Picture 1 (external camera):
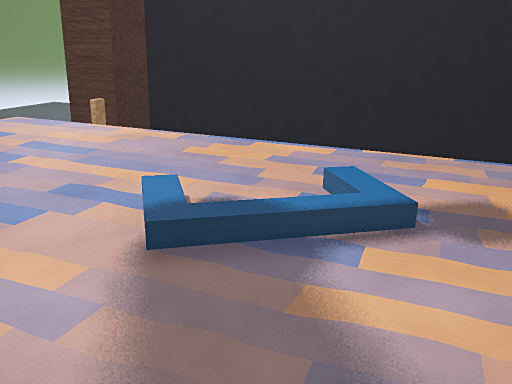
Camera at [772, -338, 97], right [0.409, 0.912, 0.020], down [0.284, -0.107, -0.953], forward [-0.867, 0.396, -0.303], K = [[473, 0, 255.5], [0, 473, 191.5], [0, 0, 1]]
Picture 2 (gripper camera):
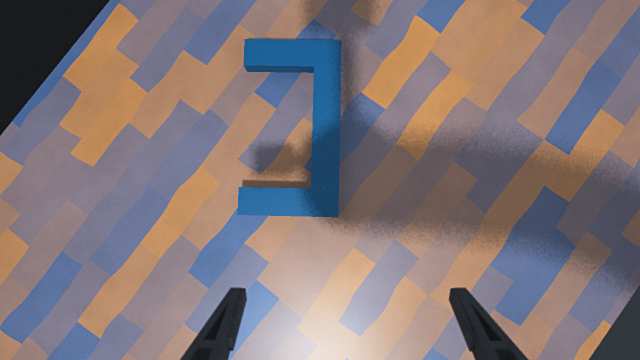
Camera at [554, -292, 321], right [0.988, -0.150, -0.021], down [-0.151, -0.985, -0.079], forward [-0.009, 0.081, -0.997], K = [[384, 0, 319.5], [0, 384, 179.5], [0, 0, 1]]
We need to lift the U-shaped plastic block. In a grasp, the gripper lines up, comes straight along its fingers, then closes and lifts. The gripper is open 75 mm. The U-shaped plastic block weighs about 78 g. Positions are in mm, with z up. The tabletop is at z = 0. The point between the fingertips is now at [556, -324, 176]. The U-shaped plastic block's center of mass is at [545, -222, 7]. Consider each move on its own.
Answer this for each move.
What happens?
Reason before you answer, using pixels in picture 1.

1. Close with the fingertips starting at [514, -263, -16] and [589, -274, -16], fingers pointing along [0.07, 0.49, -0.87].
Open fingertips: [190, 235] and [214, 296]
Their height above the table: -16 mm
Way in: a finger hits the U-shaped plastic block at [153, 188].
Answer: A finger hits the U-shaped plastic block on the way in.

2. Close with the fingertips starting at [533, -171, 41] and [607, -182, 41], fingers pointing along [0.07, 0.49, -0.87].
Open fingertips: [342, 139] and [412, 170]
Their height above the table: 41 mm
Way in: clear.
Between the pads: nothing. They close 28 mm short of it.
Answer: The fingers miss it, and close on air.
